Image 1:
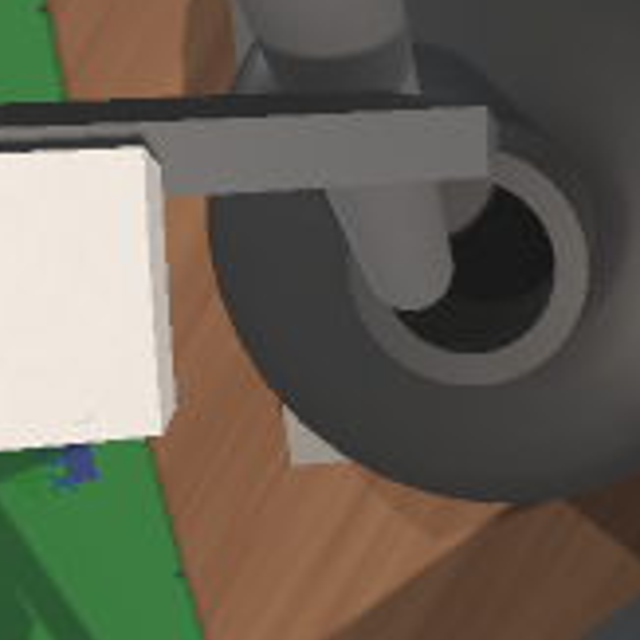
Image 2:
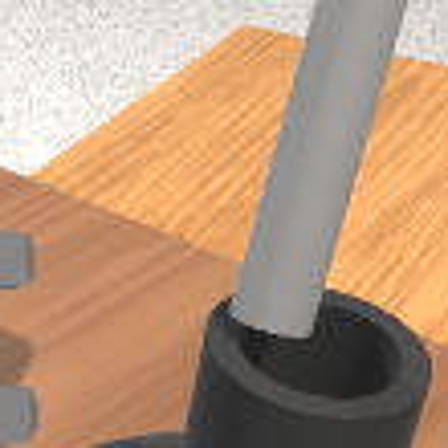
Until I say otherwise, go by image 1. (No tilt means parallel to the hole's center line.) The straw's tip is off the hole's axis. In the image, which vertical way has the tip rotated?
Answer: Down
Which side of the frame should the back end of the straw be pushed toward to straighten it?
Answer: Left
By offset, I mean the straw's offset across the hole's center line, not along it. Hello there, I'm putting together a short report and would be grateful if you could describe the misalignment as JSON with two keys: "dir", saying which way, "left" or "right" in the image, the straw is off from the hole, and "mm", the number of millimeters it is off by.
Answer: {"dir": "left", "mm": 5.7}
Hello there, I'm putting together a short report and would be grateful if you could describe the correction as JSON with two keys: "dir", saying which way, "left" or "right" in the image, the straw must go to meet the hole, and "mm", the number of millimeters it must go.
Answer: {"dir": "right", "mm": 5.7}
